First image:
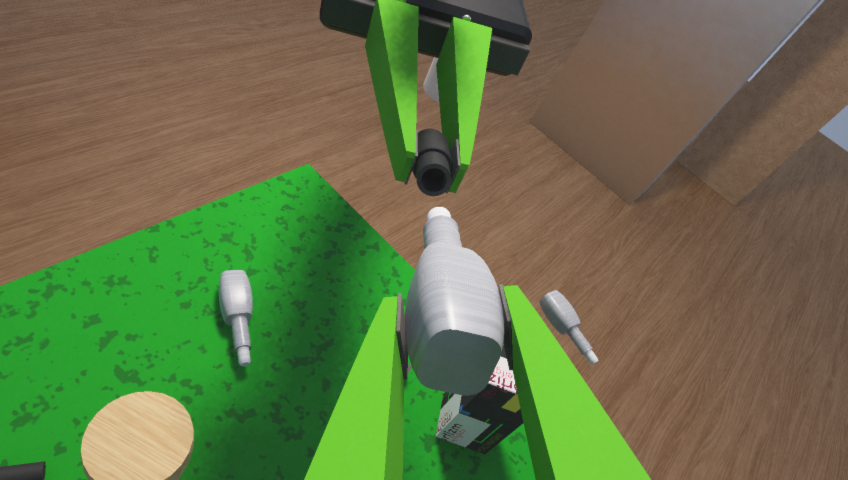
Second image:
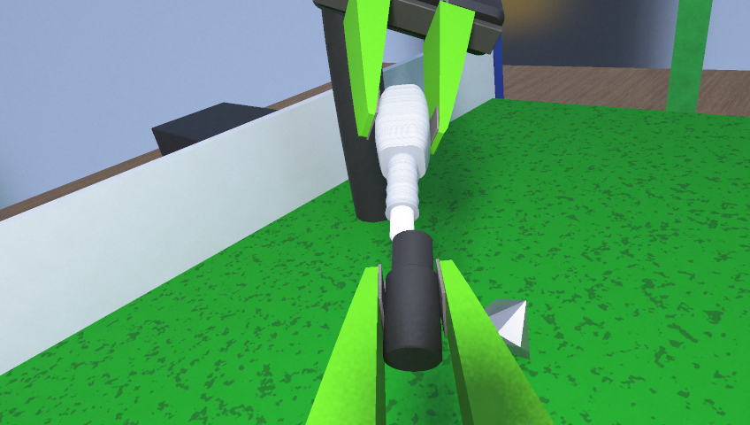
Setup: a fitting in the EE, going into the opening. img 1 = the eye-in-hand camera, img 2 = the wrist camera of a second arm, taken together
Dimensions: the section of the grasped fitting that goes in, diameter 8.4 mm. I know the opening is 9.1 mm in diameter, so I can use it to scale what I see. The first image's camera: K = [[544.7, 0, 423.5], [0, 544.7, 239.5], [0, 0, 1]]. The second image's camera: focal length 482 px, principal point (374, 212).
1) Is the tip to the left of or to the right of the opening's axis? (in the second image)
Left
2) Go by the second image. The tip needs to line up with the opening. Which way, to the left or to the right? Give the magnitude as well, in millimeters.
3.4 mm right
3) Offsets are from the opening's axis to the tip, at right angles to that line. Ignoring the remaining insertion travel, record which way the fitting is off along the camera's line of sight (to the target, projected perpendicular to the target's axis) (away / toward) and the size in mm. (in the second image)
Away, 9.8 mm
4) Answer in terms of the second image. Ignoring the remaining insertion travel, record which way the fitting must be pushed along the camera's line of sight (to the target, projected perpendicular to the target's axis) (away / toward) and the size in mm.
Toward, 9.8 mm
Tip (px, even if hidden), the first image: (438, 215)
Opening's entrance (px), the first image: (434, 180)
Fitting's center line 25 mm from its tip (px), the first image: (443, 249)
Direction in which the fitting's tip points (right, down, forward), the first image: [-0.04, -0.48, 0.88]
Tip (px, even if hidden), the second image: (401, 241)
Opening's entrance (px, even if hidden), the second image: (412, 242)
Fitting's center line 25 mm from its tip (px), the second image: (402, 188)
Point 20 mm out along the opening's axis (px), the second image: (412, 195)
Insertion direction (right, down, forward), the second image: [-0.05, 0.76, -0.65]
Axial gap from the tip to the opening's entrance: 7.9 mm
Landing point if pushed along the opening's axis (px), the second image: (401, 260)
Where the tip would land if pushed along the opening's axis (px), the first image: (437, 206)
